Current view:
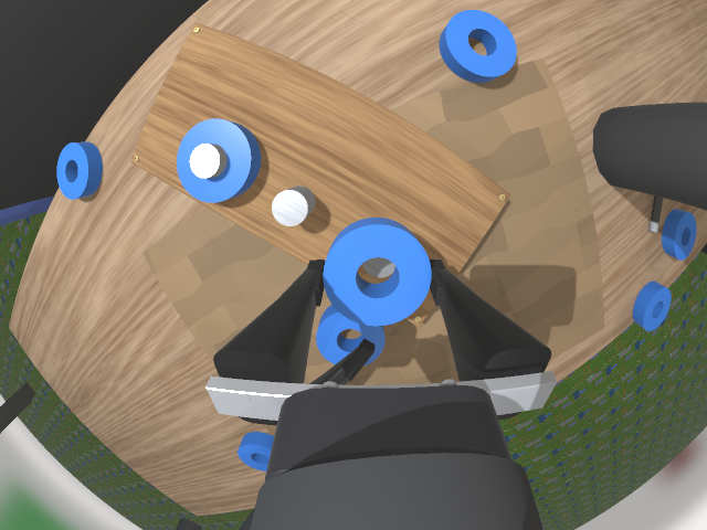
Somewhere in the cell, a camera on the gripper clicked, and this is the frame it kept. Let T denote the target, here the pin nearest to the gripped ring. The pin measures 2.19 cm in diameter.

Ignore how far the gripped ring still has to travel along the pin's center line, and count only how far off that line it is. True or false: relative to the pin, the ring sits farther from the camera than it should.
False
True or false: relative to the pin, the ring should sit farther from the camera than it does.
True
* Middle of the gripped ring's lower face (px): (375, 265)
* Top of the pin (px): (380, 260)
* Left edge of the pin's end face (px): (362, 263)
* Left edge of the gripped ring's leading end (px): (328, 273)
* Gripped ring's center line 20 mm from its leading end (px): (377, 278)
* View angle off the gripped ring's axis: 19°
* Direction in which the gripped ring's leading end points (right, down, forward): [0.04, -0.33, 0.94]
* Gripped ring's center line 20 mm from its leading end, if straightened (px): (377, 278)
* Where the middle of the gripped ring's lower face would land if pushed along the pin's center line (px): (374, 259)
